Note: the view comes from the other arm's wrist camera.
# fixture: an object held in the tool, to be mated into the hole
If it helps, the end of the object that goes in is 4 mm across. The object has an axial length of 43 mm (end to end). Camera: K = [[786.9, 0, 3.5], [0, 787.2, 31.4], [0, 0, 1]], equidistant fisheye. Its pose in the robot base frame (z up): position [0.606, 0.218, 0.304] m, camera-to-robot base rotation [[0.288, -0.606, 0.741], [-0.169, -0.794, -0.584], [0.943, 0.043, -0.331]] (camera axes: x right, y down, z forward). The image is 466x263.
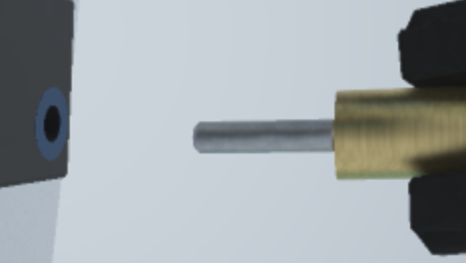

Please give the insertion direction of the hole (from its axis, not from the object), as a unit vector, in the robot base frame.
[0.12, -0.15, -0.98]

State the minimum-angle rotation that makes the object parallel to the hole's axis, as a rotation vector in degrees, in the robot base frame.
[2, -2, 1]

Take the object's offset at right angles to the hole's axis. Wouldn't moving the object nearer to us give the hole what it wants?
Yes

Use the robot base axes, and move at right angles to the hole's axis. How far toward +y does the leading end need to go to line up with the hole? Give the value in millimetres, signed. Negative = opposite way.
+5.1

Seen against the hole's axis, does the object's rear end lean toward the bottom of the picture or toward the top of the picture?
Up

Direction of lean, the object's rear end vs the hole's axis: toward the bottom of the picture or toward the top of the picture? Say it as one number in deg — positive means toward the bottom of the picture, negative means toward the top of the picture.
-3

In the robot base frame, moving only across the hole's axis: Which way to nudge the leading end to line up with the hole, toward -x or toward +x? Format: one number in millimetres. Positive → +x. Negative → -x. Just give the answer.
-4.0
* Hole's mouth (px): (52, 123)
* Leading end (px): (195, 137)
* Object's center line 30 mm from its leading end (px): (435, 132)
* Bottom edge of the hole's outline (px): (50, 142)
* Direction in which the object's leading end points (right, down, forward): [-0.87, 0.05, 0.48]
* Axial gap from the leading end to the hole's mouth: 17.0 mm
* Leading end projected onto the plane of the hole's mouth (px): (73, 131)
